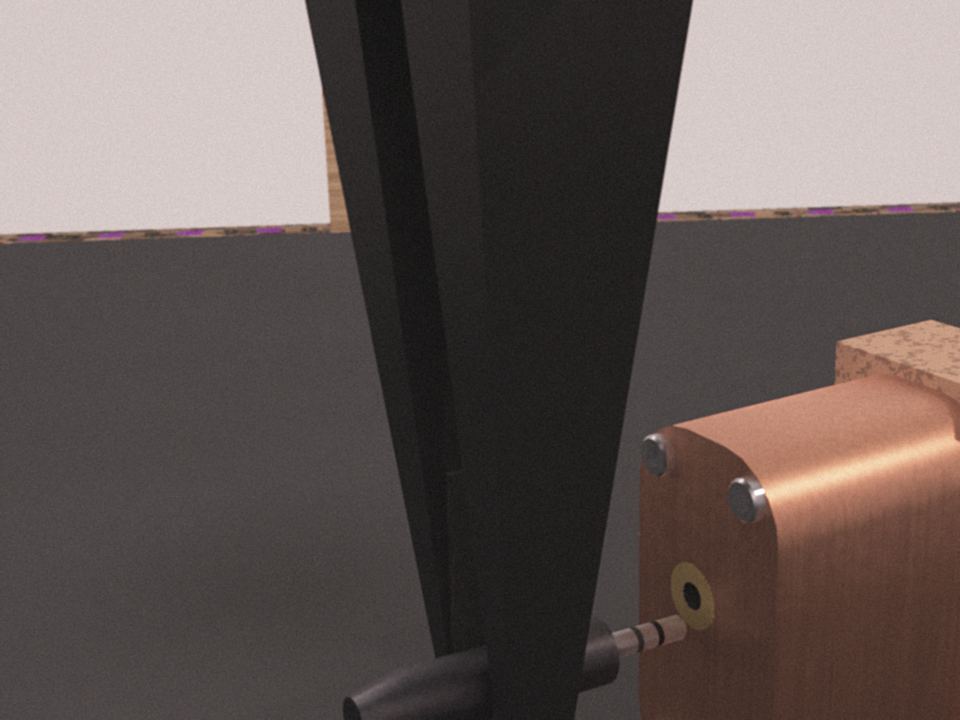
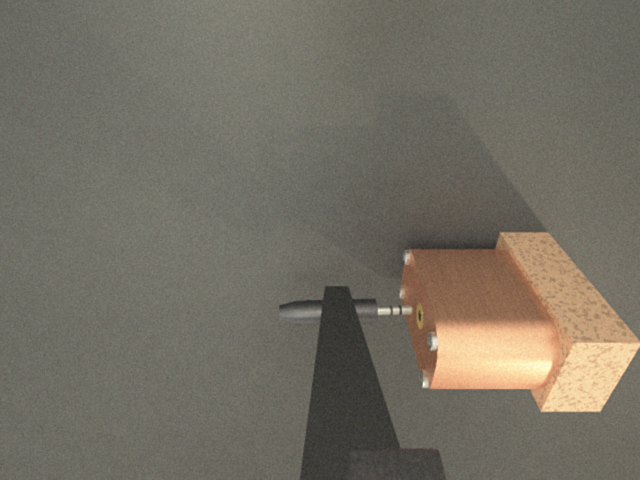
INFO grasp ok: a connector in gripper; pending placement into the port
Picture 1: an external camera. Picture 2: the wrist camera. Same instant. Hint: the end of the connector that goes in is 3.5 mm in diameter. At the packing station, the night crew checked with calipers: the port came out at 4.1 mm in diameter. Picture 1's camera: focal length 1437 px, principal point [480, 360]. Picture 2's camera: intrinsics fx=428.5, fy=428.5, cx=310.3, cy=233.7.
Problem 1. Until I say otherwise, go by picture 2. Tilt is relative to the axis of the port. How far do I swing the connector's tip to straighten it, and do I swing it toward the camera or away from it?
2°, toward the camera

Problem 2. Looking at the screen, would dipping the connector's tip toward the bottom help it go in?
Yes

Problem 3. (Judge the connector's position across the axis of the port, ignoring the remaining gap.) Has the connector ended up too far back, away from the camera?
Yes

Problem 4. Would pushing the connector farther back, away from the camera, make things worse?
Yes

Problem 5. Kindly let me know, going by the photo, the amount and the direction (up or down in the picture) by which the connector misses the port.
Up, 2.4 mm

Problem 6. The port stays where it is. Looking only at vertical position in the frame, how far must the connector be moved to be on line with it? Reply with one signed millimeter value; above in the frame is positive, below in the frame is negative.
-2.4 mm
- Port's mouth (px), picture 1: [692, 596]
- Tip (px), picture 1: [681, 626]
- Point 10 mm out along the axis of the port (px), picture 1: [634, 614]
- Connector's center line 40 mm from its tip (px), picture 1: [431, 698]
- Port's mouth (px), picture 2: [419, 316]
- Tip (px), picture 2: [411, 309]
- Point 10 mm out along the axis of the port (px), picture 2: [393, 315]
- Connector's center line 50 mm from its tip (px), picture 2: [282, 313]
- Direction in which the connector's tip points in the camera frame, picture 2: [1.00, -0.02, 0.03]
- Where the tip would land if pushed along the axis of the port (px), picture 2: [417, 309]
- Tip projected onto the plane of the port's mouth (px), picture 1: [693, 622]
